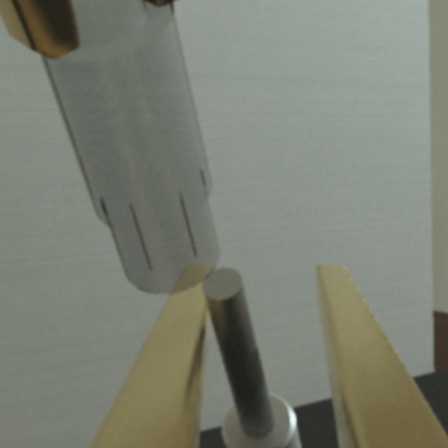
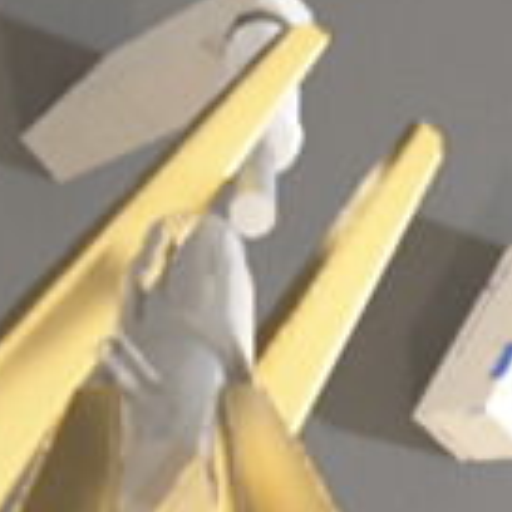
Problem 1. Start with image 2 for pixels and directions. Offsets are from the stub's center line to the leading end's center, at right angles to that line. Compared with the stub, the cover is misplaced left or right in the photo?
Left
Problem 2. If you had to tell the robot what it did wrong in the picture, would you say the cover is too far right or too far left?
I'd say it's too far left.
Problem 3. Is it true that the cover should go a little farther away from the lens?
No
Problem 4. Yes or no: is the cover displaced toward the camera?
No
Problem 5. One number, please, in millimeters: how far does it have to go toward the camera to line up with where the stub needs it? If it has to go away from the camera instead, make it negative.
+2 mm
